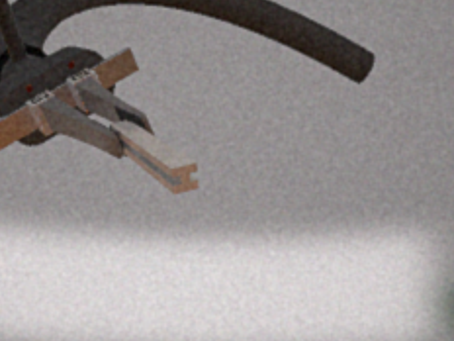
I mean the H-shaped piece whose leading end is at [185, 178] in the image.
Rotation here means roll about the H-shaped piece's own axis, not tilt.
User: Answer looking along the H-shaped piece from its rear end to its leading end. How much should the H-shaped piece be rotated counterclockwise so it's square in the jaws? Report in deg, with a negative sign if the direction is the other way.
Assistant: -18

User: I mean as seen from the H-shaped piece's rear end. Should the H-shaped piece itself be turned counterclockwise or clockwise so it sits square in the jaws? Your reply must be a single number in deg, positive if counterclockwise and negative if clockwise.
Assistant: -18

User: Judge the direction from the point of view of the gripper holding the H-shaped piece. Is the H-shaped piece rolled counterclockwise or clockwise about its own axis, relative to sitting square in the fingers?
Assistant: Counterclockwise
